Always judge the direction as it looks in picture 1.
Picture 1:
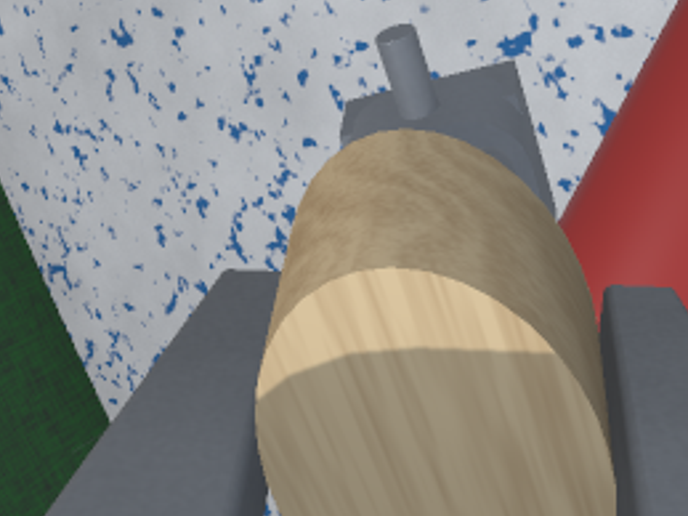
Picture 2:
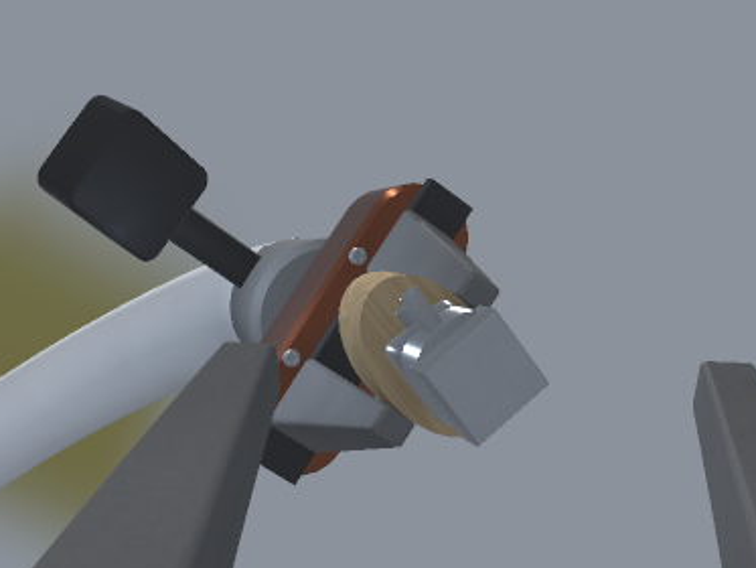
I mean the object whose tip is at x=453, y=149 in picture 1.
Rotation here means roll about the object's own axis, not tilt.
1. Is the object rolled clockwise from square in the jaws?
no
